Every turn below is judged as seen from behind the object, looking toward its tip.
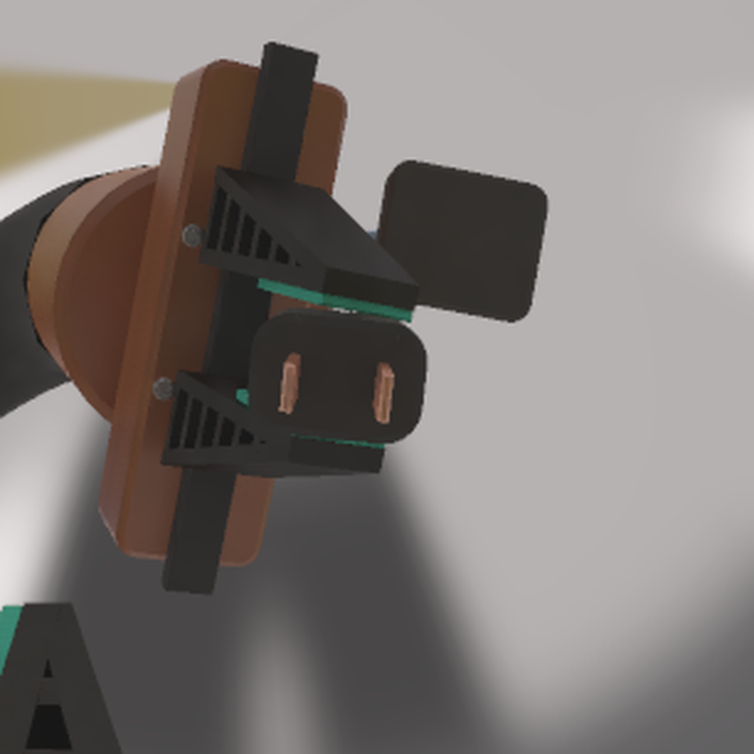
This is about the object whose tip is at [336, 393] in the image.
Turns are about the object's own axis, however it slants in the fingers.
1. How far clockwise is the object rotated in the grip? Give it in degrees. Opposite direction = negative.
6
